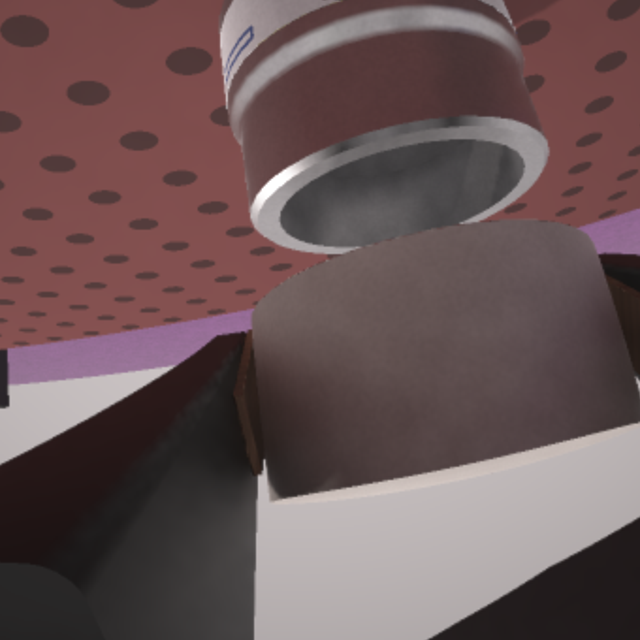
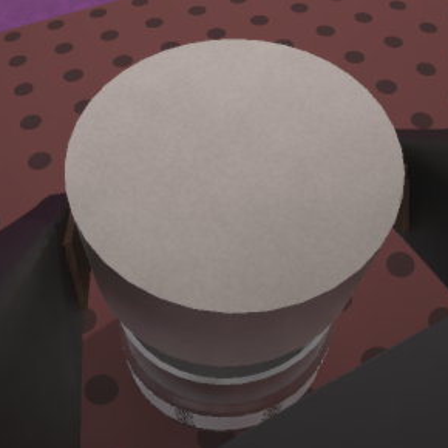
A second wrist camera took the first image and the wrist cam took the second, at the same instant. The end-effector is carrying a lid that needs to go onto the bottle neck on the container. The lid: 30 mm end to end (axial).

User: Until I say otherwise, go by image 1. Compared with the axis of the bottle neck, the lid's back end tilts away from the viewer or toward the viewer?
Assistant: Toward
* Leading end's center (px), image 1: (426, 300)
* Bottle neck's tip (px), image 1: (404, 201)
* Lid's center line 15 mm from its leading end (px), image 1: (444, 386)
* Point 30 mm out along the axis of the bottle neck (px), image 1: (442, 368)
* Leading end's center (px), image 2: (228, 235)
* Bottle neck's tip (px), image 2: (227, 277)
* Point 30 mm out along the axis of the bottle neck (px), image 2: (228, 202)
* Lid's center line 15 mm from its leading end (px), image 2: (232, 197)
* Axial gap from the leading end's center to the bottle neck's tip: 18.1 mm
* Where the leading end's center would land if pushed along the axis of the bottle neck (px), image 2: (228, 276)
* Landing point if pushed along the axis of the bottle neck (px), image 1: (403, 202)
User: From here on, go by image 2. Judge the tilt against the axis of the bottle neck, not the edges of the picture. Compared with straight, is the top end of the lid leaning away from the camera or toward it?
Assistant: Toward
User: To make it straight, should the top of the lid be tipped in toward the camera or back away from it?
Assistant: It should be tipped 5 degrees back away from the camera.
